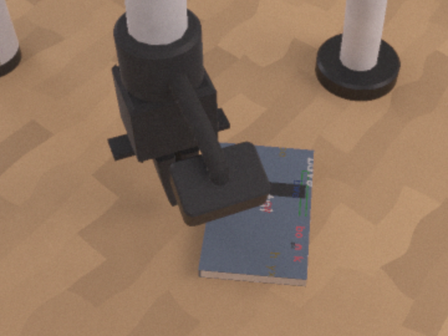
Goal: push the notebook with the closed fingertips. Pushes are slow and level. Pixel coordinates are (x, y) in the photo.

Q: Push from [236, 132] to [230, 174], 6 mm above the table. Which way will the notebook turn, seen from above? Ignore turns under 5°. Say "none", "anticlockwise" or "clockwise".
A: anticlockwise
